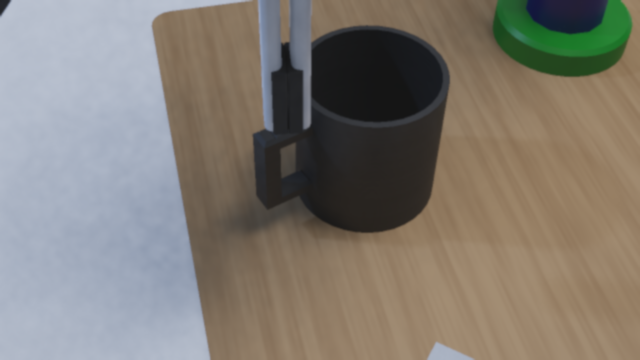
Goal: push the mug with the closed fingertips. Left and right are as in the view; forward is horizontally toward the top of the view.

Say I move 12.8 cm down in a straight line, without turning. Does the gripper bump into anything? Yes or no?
Yes
